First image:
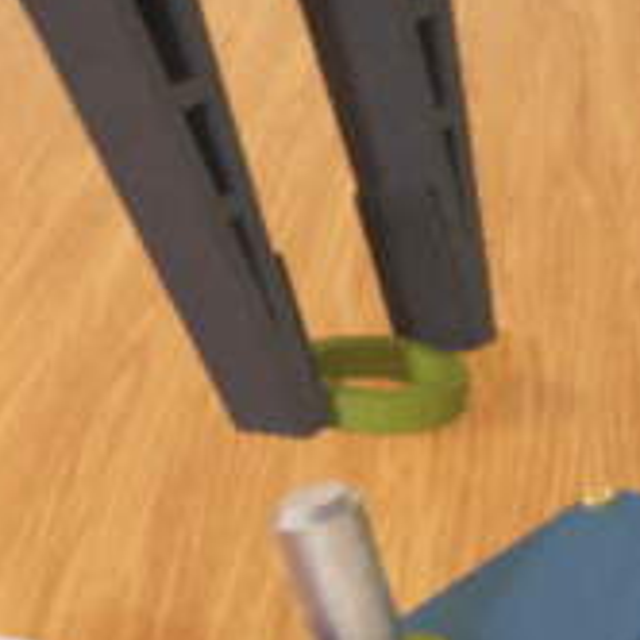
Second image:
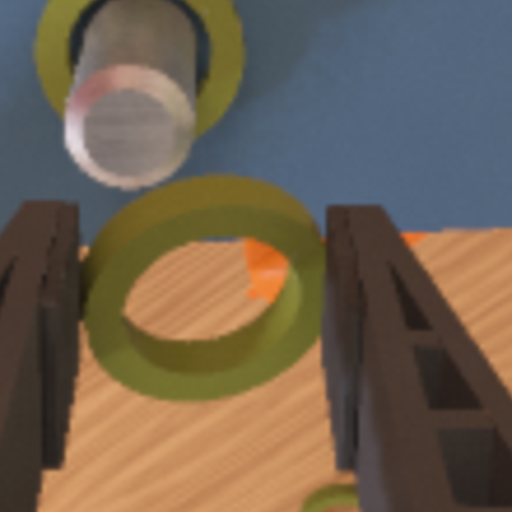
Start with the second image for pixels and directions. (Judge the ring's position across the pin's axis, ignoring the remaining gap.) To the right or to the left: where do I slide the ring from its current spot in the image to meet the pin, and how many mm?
To the left, 8 mm
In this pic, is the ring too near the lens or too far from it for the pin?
Too far
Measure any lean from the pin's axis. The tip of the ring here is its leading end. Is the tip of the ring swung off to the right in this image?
No.
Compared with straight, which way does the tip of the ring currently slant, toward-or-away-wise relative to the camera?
Toward the camera
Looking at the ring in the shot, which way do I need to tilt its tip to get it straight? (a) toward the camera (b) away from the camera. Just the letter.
b
